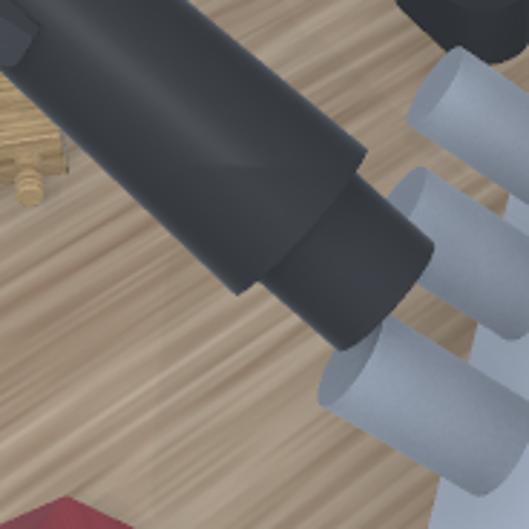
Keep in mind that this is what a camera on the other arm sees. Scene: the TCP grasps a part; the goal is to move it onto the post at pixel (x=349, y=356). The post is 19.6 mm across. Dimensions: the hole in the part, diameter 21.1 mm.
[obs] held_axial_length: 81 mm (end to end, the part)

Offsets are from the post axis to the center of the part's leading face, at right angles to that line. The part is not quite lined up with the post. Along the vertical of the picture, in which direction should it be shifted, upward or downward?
Downward
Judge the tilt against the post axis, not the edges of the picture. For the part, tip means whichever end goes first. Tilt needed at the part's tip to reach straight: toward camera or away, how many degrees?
Away, 7°
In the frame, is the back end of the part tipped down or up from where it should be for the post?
up
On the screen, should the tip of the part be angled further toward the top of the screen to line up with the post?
Yes
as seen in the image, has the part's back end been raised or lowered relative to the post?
it's been raised.
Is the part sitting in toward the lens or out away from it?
in
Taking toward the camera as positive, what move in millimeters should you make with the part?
-8.4 mm
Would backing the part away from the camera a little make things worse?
No
